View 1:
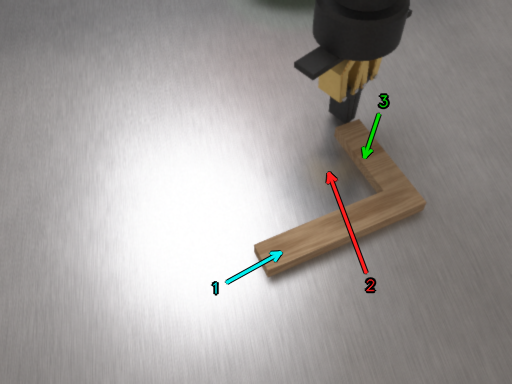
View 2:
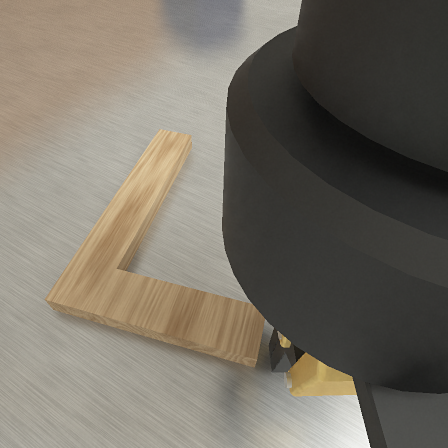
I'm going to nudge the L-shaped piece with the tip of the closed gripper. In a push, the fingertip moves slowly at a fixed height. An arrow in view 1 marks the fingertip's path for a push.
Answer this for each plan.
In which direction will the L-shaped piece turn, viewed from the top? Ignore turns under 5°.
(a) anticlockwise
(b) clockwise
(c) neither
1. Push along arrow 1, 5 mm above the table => c
